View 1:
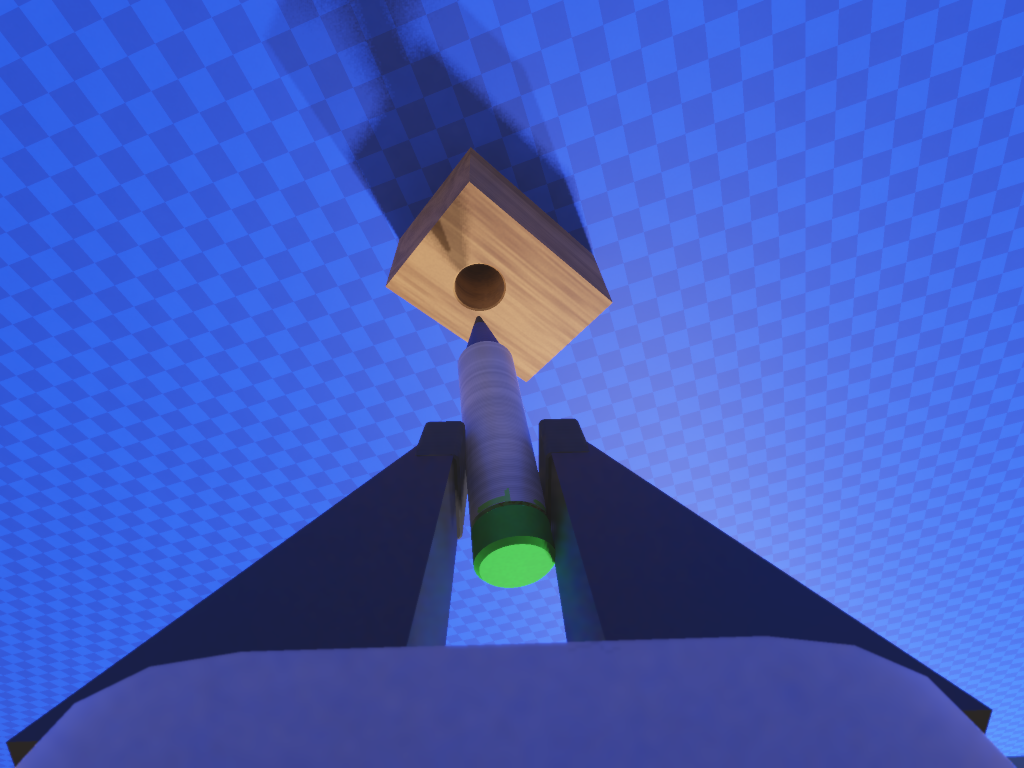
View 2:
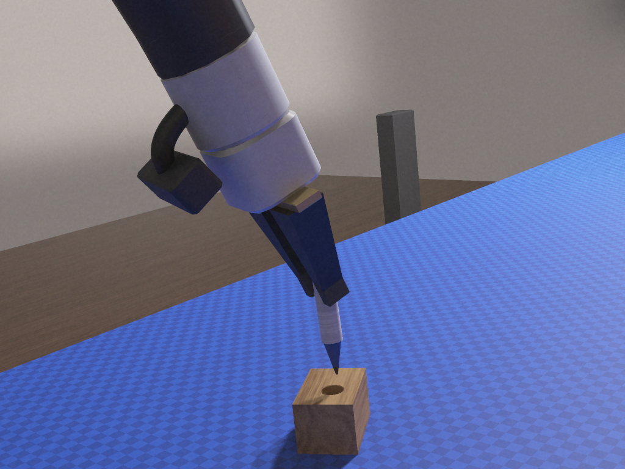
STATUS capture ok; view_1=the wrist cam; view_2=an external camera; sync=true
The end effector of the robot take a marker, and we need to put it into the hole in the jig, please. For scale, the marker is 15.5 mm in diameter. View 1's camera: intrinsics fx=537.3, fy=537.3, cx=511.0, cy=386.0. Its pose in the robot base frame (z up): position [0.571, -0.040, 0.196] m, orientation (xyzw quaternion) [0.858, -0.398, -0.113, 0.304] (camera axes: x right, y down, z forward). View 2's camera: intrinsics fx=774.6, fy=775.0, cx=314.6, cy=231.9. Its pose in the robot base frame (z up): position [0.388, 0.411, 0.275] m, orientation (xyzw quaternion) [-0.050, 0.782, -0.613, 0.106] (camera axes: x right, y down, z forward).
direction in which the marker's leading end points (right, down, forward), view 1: [-0.12, -0.61, 0.78]

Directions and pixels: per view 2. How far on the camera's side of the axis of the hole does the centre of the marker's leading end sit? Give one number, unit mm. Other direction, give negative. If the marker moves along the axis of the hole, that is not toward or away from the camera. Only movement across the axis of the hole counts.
-1.9

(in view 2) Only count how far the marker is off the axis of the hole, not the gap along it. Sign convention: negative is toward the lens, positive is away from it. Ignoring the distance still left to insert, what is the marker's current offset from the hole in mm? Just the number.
1.9
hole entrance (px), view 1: (479, 287)
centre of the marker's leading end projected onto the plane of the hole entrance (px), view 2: (338, 388)
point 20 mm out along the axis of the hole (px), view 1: (479, 319)
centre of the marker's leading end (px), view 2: (336, 374)
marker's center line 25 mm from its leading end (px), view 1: (485, 363)

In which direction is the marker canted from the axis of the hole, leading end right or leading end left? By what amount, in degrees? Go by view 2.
2° right

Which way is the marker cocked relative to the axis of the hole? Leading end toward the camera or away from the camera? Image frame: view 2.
toward

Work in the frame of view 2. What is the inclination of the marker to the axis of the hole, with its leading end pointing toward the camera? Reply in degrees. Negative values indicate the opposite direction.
4
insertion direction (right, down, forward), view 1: [-0.05, -0.61, 0.79]
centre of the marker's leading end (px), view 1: (478, 318)
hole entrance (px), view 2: (332, 389)
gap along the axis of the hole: 10.7 mm
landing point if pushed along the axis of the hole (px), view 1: (478, 301)
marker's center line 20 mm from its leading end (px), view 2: (333, 347)
